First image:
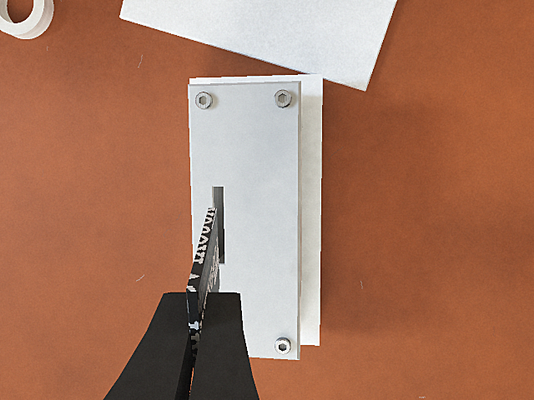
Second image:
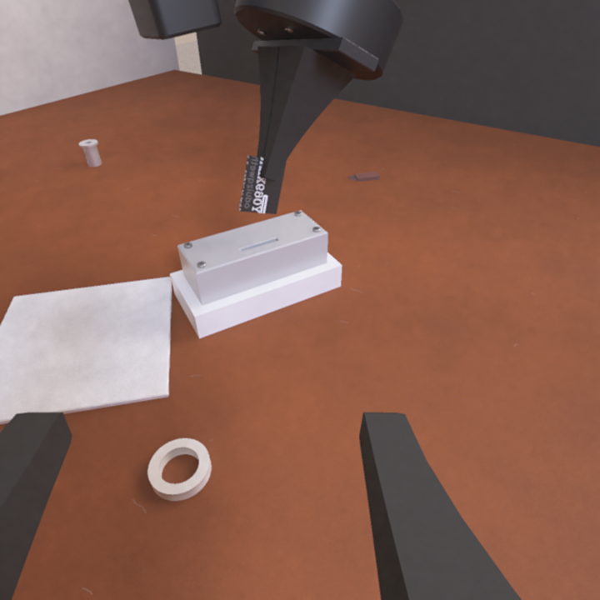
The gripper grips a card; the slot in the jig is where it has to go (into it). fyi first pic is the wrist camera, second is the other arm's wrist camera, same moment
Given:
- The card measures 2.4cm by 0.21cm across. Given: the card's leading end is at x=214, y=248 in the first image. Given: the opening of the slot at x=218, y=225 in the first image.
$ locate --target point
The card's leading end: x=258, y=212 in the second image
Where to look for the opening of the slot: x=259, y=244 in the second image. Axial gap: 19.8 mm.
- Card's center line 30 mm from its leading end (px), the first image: x=197, y=334
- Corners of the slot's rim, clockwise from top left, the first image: x=213, y=186, x=223, y=186, x=224, y=264, x=214, y=263
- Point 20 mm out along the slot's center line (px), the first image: x=200, y=239
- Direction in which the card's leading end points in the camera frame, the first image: [-0.03, -0.42, 0.91]
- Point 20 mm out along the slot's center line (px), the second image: x=257, y=215
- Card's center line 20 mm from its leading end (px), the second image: x=263, y=179
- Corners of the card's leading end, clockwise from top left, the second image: x=239, y=210, x=274, y=213, x=276, y=214, x=240, y=211
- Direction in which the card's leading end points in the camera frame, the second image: [-0.20, 0.90, 0.38]
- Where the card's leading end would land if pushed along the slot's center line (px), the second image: x=260, y=240
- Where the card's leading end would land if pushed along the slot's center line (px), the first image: x=230, y=233
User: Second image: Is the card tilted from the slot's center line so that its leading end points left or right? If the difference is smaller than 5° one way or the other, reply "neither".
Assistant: Left
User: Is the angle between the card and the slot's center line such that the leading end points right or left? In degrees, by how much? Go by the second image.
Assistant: Left, 14°
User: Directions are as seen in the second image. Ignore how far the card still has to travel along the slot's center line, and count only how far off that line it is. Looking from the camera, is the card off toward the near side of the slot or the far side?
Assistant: Far side
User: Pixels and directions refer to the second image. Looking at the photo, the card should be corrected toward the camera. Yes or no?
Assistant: Yes
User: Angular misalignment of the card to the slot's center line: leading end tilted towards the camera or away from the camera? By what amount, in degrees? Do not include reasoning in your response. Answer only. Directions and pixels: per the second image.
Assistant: Towards, 15°
